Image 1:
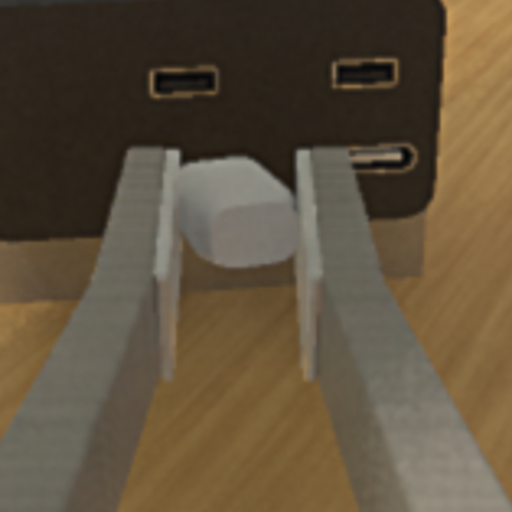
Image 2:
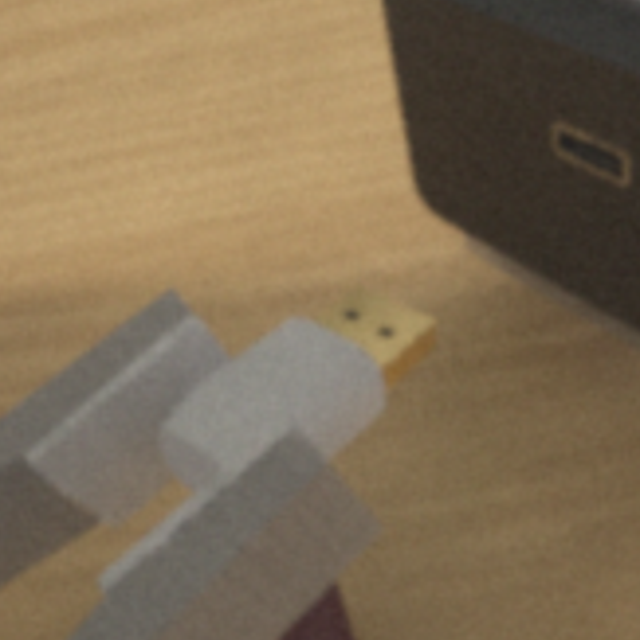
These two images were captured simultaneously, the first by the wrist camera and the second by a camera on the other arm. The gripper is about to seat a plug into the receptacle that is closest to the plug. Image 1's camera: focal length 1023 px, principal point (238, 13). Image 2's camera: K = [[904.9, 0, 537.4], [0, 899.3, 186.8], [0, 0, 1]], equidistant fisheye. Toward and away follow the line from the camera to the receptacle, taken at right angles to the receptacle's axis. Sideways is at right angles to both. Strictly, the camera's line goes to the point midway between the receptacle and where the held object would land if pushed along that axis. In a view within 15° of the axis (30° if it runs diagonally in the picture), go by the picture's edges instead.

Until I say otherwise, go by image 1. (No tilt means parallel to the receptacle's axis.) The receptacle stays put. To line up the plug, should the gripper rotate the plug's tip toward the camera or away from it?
Rotate the tip 14° toward the camera.

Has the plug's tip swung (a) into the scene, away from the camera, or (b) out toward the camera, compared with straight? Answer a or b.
a

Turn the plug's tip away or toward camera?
toward

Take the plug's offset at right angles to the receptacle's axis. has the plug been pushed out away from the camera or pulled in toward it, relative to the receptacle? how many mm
pulled in toward the camera, 1.3 mm

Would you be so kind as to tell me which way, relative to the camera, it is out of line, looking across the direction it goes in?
Toward the camera

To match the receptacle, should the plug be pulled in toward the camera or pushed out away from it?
Pushed out

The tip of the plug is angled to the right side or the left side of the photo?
It is angled to the left side.
